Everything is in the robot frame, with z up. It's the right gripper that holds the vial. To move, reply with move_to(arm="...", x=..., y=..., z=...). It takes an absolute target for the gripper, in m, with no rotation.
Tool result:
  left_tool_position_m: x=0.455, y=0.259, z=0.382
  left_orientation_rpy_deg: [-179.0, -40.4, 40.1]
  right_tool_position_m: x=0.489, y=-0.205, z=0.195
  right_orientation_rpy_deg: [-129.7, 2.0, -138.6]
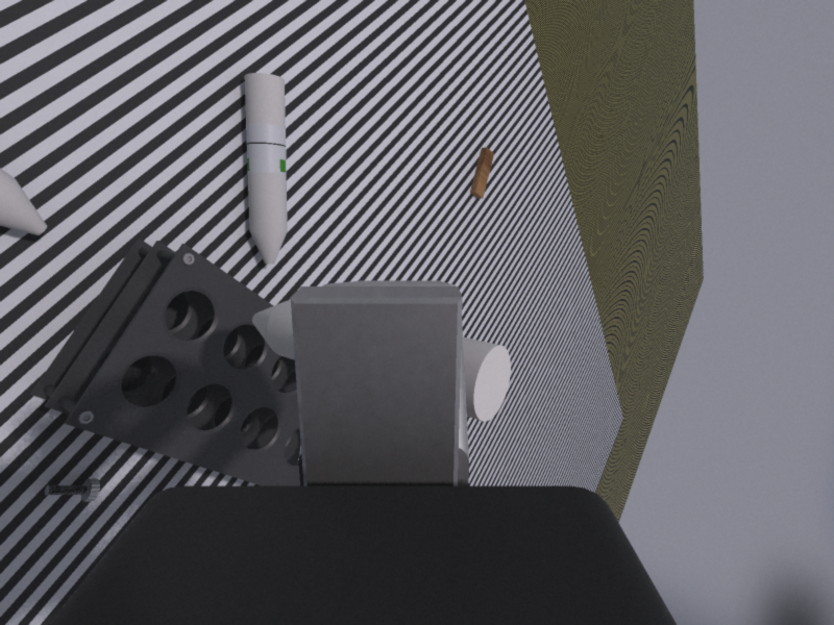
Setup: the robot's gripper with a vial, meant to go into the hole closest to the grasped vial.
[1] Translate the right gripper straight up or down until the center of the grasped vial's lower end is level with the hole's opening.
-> move_to(arm="right", x=0.489, y=-0.205, z=0.138)
